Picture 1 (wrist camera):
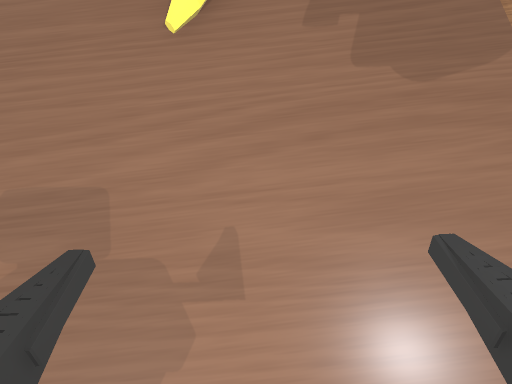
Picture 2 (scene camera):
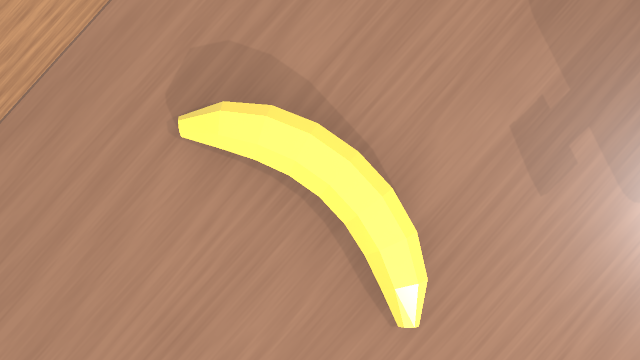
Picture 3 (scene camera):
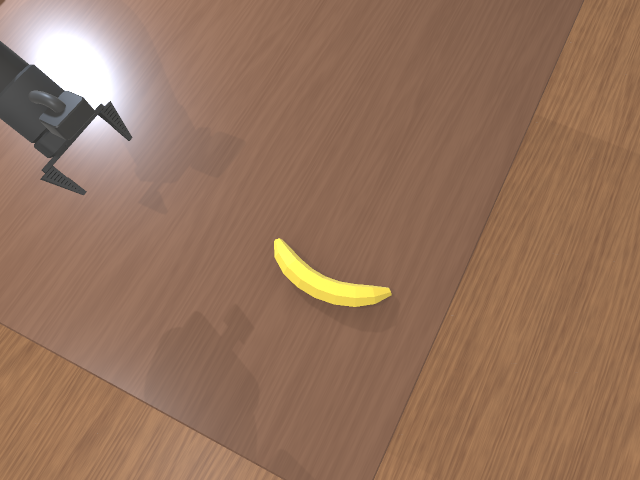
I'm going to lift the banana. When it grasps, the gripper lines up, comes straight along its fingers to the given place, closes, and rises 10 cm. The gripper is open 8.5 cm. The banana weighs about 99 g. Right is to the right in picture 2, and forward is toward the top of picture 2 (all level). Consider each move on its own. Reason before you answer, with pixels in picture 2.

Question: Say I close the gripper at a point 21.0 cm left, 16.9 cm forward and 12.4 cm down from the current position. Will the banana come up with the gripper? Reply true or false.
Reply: Open fingertips: (310, 255) and (419, 150)
Their height above the table: 1.2 cm
Way in: clear.
The fingers overlap it by 2.9 cm from their tips.
Width at the pads: 3.4 cm
Once gripped, the pads press on it about 10° from head-on.
Weight: about 99 g
Center of mass: (328, 186)
The pads can hold that.
Answer: true

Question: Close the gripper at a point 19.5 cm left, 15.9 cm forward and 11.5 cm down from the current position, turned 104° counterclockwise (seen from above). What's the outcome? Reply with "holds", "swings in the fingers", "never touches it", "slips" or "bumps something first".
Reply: Open fingertips: (327, 178) and (456, 261)
Their height above the table: 2.0 cm
Way in: a finger hits the banana at (333, 150).
Answer: bumps something first

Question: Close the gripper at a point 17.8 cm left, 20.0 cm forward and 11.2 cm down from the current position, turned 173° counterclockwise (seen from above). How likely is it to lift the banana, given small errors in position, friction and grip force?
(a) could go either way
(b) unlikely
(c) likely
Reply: Open fingertips: (361, 192) and (484, 99)
Their height above the table: 2.3 cm
Way in: a finger hits the banana at (347, 177).
Answer: b

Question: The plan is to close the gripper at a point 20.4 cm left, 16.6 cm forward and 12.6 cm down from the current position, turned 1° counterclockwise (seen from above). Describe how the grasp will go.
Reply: Open fingertips: (322, 261) and (428, 155)
Their height above the table: 0.9 cm
Way in: clear.
The fingers overlap it by 3.1 cm from their tips.
Width at the pads: 3.4 cm
Once gripped, the pads press on it about 15° from head-on.
Weight: about 99 g
Center of mass: (328, 186)
The pads can hold that.
Answer: It's held firmly, and lifts cleanly.

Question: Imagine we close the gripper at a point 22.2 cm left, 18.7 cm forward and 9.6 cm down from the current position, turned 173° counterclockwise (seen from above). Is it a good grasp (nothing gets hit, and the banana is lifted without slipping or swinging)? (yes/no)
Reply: Open fingertips: (281, 215) and (409, 120)
Their height above the table: 3.9 cm
Way in: clear.
Between the pads: nothing. They close 1.1 cm to the side of it.
Answer: no
